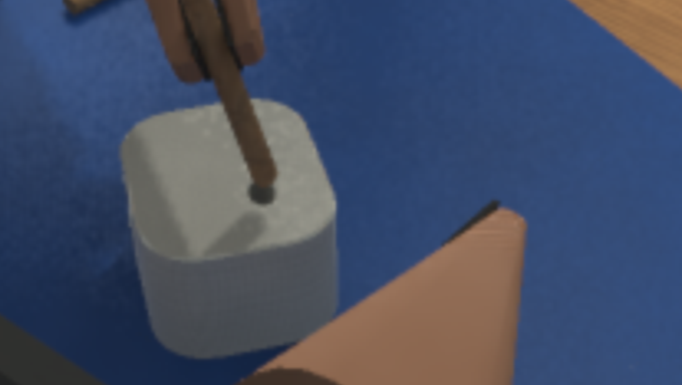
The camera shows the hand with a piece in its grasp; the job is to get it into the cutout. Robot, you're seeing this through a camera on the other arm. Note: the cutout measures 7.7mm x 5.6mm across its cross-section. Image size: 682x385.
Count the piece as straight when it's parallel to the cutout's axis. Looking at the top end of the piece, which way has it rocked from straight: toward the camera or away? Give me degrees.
Toward the camera, 3.2°
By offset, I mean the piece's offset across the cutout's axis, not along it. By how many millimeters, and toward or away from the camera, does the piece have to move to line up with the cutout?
3.9 mm away from the camera.
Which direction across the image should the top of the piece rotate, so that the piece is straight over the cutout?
Right
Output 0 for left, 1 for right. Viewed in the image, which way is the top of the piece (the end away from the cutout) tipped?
0
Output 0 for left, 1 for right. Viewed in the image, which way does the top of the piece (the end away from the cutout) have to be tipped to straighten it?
1
